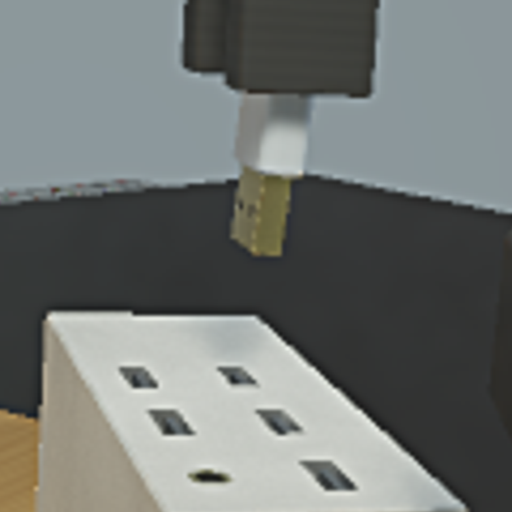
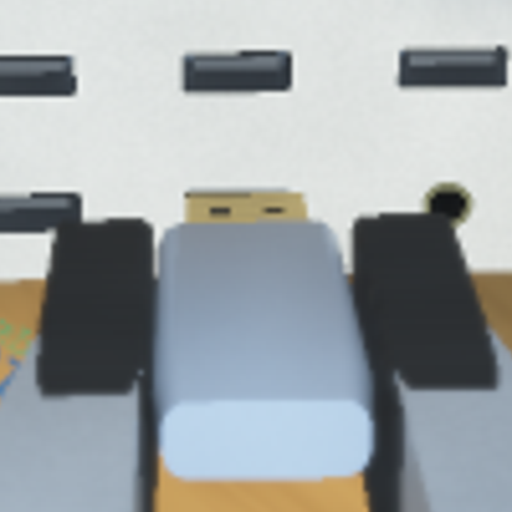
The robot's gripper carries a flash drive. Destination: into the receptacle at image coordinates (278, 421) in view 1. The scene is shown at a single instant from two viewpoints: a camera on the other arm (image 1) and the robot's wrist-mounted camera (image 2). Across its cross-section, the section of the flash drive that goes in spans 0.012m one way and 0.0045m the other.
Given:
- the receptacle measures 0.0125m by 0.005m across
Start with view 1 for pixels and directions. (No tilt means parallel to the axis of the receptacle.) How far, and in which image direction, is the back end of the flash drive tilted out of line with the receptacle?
4° to the right
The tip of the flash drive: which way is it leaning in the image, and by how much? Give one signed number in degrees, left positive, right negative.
4°
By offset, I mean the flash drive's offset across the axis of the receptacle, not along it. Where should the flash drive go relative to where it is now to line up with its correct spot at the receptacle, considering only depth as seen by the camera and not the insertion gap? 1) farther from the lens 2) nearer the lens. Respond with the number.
1
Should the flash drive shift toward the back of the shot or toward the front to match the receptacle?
Toward the back
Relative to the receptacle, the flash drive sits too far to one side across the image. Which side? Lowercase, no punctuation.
left
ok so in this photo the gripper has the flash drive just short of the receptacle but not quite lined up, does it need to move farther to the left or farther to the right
farther to the right
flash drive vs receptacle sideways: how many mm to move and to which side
5.7 mm, right
